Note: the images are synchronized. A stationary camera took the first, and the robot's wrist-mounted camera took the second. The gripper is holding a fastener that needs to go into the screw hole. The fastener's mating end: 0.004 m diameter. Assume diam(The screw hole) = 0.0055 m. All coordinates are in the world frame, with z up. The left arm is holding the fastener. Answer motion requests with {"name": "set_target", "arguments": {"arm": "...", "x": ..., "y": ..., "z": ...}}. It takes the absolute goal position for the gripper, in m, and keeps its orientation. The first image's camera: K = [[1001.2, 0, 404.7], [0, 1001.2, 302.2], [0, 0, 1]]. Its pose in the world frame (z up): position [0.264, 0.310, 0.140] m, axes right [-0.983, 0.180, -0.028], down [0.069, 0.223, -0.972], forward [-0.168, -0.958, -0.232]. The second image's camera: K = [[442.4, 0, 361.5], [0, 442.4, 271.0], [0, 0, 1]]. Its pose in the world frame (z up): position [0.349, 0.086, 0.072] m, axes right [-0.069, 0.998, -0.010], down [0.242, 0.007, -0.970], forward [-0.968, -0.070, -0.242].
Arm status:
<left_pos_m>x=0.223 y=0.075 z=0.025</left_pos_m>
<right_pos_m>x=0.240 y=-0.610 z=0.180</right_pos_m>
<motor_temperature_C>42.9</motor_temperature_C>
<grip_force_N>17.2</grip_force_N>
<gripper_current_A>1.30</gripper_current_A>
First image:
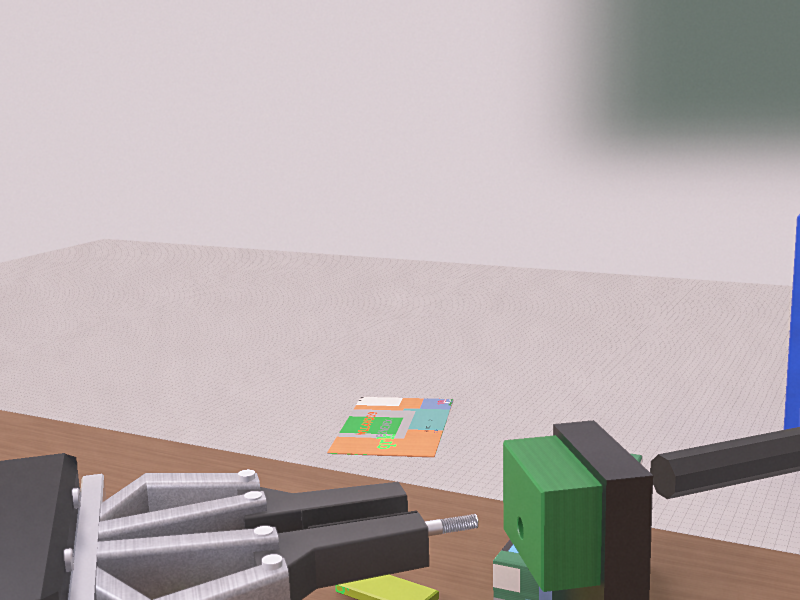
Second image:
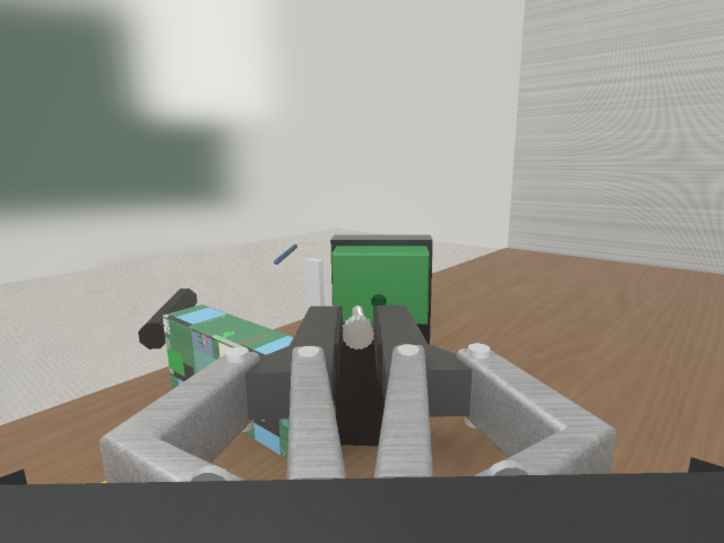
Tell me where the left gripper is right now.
x=0.223 y=0.075 z=0.025
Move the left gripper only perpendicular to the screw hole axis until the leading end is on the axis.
{"name": "set_target", "arguments": {"arm": "left", "x": 0.223, "y": 0.082, "z": 0.025}}
